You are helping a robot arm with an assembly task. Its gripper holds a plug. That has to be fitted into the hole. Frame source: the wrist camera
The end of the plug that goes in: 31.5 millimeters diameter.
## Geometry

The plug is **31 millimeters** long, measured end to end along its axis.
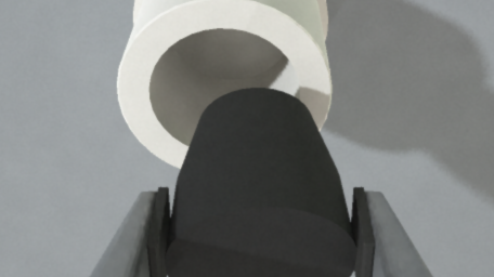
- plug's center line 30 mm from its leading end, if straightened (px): [254, 236]
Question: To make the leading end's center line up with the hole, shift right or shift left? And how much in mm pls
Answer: left, 6.9 mm
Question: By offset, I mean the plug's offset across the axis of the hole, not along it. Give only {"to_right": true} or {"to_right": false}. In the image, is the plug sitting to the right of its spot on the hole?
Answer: {"to_right": true}
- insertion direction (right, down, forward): [0.00, -0.42, 0.91]
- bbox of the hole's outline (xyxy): [149, 28, 299, 154]
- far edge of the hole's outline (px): [222, 154]
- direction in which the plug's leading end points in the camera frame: [-0.04, -0.61, 0.79]
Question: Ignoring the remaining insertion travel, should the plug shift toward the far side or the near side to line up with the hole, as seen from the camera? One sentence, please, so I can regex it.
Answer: It should shift toward the near side.
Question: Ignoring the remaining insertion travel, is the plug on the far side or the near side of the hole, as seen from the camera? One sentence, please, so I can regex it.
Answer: It is on the far side.
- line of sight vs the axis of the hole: 34 degrees
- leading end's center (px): [255, 127]
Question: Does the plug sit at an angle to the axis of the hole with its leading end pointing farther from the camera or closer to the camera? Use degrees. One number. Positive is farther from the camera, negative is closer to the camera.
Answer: -12
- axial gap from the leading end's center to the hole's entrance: 3.8 mm
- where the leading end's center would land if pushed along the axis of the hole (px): [256, 117]
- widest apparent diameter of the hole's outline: 151 px
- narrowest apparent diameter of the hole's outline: 126 px
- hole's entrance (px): [224, 94]
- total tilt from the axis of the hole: 13 degrees
